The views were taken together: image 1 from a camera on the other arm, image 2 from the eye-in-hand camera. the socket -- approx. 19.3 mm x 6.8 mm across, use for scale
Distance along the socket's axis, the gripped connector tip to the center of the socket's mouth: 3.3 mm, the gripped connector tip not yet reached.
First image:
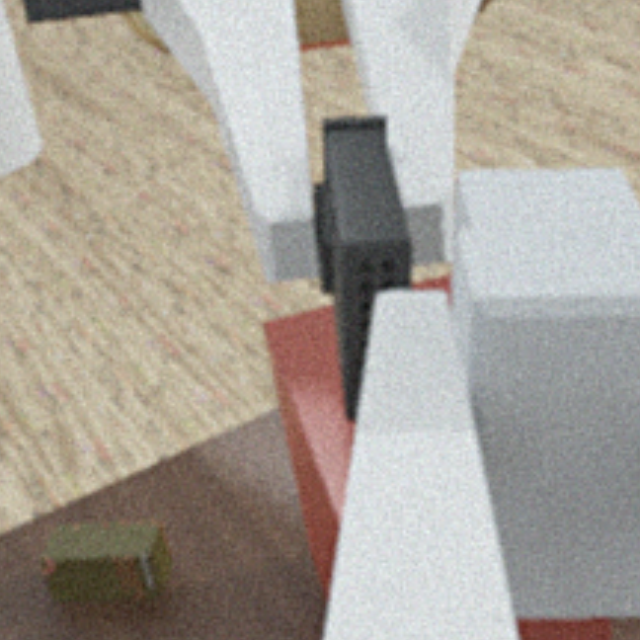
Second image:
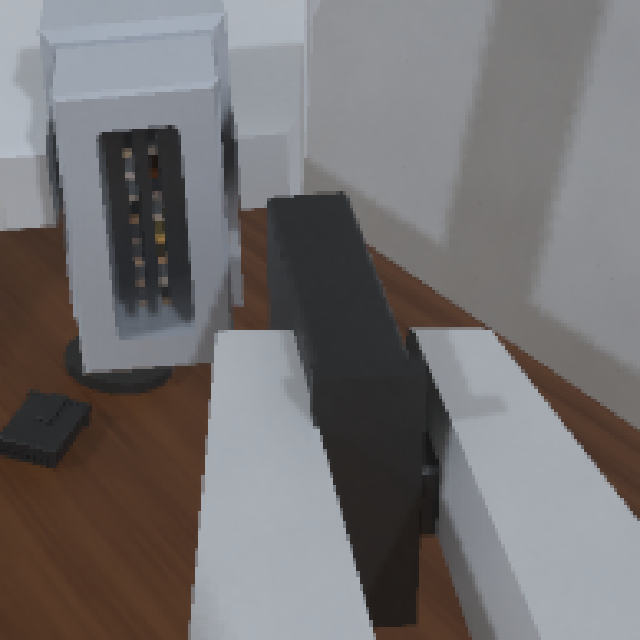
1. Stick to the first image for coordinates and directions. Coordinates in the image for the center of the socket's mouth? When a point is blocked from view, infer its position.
(527, 303)
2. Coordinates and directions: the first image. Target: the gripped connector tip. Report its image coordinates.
(377, 335)
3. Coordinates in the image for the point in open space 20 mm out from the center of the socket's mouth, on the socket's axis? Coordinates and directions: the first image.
(496, 200)
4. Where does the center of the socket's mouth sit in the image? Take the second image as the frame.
(147, 237)
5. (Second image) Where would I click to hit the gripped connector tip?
(307, 297)
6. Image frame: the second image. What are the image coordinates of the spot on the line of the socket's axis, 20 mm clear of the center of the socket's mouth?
(151, 356)
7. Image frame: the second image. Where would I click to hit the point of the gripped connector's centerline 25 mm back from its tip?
(358, 477)
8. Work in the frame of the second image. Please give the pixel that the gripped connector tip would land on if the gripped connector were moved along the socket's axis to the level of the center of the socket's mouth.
(303, 279)
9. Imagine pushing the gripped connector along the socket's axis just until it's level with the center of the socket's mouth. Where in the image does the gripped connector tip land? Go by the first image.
(380, 354)
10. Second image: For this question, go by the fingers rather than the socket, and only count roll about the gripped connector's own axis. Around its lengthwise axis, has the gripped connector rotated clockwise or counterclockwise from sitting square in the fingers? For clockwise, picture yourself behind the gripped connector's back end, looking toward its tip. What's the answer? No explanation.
Counterclockwise
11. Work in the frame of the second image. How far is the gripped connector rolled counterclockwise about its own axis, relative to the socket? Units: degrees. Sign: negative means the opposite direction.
-1
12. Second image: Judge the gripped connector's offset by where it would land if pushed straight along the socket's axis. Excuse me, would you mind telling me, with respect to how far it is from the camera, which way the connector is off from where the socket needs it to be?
Too far from the camera
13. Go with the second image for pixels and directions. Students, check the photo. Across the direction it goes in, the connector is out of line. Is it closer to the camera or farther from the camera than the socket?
Farther
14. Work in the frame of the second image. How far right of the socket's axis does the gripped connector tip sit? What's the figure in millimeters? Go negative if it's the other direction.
12.4
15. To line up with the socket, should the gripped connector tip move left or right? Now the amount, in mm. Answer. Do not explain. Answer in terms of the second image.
Left, 12.4 mm
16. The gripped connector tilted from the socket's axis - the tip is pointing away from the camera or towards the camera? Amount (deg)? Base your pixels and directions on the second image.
Towards, 2°
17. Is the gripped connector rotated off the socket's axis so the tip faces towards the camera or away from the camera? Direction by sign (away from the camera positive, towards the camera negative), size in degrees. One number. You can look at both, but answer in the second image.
-2
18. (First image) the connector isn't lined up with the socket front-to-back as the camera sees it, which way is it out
back, away from the camera
